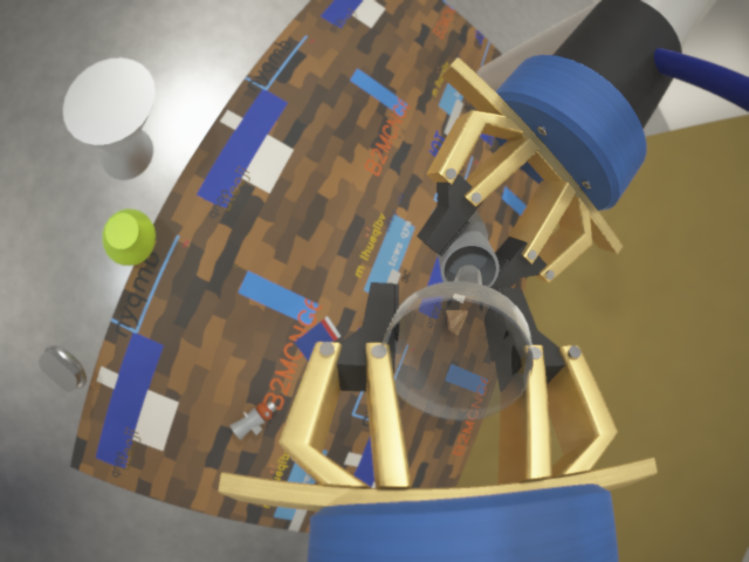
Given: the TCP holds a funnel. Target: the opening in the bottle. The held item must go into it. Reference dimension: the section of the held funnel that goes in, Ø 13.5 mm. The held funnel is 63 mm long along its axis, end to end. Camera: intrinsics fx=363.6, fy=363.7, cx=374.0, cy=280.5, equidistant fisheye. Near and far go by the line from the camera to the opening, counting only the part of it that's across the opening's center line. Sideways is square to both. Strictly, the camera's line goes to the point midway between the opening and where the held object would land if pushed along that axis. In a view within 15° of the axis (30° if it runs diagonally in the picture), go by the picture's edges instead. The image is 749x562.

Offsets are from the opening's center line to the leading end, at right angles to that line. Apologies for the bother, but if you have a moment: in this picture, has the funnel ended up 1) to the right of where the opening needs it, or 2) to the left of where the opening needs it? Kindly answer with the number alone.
2
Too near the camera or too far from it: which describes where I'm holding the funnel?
Too far from it.
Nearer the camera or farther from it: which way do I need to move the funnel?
Nearer the camera.
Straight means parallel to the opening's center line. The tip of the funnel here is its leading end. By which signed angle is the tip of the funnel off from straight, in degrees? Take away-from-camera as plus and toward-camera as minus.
+6°
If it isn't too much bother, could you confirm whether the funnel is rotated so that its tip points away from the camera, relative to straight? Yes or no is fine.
Yes
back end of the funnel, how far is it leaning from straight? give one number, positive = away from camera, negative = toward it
-6°
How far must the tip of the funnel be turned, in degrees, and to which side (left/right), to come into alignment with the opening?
10 degrees, left
